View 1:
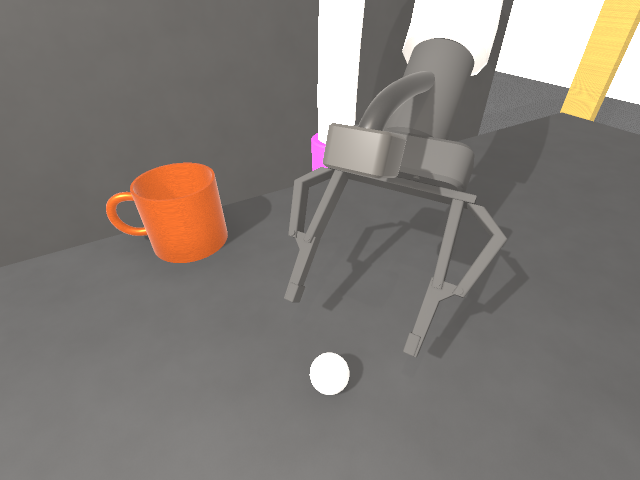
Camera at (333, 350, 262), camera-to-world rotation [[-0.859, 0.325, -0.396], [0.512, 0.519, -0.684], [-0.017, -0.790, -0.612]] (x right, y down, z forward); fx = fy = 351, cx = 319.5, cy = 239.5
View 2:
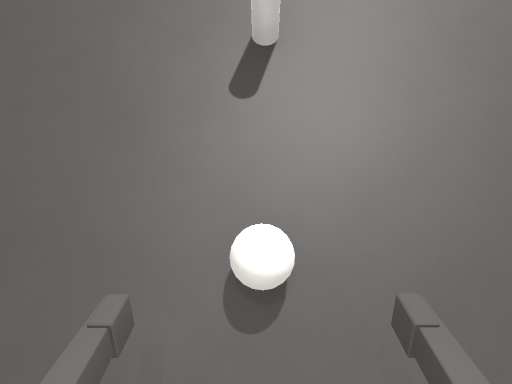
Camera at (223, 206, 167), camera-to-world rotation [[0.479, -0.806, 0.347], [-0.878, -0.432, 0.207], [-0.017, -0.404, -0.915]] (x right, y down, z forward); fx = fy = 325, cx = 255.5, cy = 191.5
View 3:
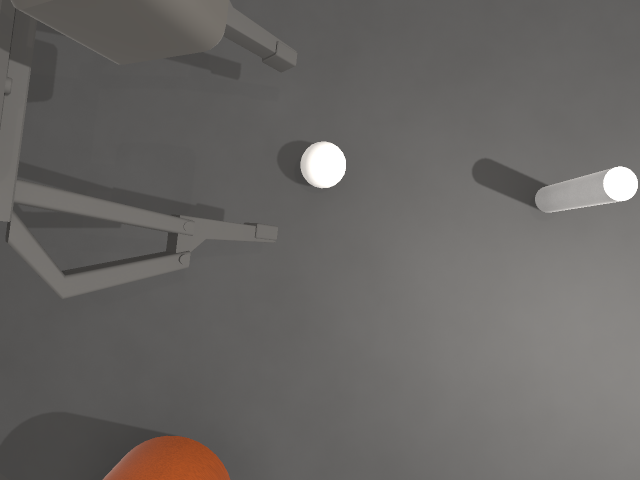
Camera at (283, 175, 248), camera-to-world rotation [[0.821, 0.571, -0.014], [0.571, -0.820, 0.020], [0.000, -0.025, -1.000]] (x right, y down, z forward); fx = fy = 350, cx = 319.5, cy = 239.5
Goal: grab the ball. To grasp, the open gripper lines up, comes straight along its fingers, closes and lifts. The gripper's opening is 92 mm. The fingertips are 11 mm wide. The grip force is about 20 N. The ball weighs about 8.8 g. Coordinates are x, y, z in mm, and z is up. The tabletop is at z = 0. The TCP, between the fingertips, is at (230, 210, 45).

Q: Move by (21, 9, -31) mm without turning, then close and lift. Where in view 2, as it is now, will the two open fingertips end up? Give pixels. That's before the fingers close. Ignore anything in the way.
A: (169, 263) and (365, 262)

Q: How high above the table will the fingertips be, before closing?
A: 14 mm

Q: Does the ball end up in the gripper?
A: Yes.
